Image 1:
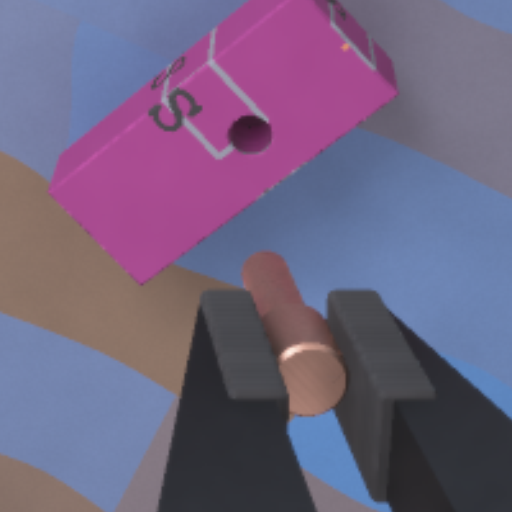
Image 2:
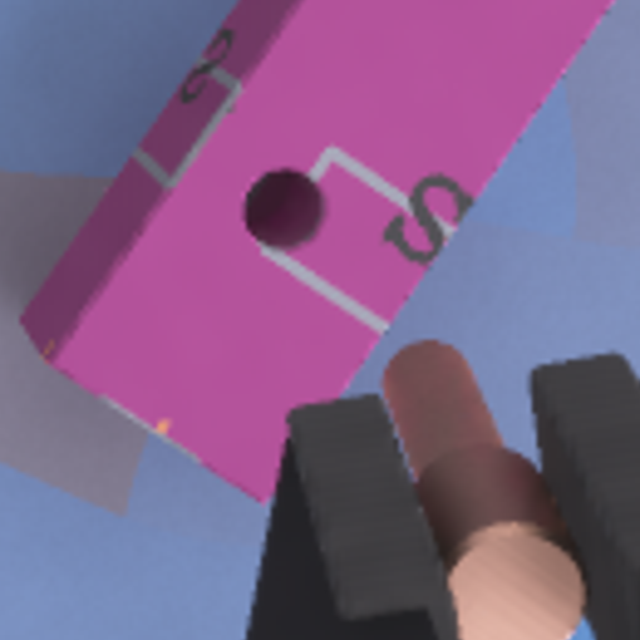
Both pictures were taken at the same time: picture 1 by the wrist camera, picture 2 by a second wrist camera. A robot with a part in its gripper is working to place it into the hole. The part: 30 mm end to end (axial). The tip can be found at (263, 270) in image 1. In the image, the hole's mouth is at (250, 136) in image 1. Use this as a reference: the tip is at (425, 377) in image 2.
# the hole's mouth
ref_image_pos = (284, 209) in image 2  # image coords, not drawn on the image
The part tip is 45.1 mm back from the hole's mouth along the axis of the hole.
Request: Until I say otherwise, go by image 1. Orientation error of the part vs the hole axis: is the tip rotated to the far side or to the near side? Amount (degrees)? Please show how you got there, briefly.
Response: Tip at (263, 270)
30 mm back along its center line: (309, 381)
If it were straight, that would be at (261, 407)
The difference has a component of 26.4 px to the near side
At about 7.56 px/mm, that's 26.4 / 7.56 = 3.5 mm
Its tail end leans asin(3.5 / 30) = 7° that way, so its tip points to the far side
=> 7° to the far side
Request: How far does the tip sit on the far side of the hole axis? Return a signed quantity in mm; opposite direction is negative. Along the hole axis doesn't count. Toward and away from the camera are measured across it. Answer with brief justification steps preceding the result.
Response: Image 1: tip at (263, 270), hole at (250, 136)
Image 2: tip at (425, 377), hole at (284, 209)
Let g be the gap along the axis, d the offset away from image 1's camera, and s the offset to the right in image 1
s ≈ 2.4 mm
In image 1 it looks 17.5 mm out along the axis: 0.42 g + 0.91 d - 0.01 s = 17.5
In image 2 it looks 14.7 mm out along the axis: 0.33 g - 0.75 d - 0.58 s = 14.7
Solving: g = 45.2 mm, d = -1.6 mm
=> -1.6
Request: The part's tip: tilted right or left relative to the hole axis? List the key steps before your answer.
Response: Tip at (263, 270)
30 mm back along its center line: (309, 381)
If it were straight, that would be at (261, 407)
The difference has a component of 46.6 px right
At about 9.15 px/mm, that's 46.6 / 9.15 = 5.1 mm
Its tail end leans asin(5.1 / 30) = 10° that way, so its tip points left
=> Left
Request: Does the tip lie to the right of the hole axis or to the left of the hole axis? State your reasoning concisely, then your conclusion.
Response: Tip at (263, 270), hole at (250, 136)
Gap along the axis ≈ 45.1 mm
Pushed straight in, it lands at (265, 128)
Its miss has a component of 14.9 px right
Scale that way ≈ 6.23 px/mm
Offset = 14.9 / 6.23 = 2.4 mm
=> Right
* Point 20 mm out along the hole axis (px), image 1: (248, 192)
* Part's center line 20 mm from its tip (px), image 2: (480, 513)
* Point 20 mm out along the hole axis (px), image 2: (350, 263)
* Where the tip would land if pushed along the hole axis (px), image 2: (261, 233)
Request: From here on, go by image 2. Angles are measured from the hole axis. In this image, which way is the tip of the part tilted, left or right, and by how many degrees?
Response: Right, 8 degrees
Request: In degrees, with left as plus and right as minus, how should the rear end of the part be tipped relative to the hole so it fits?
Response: -8°
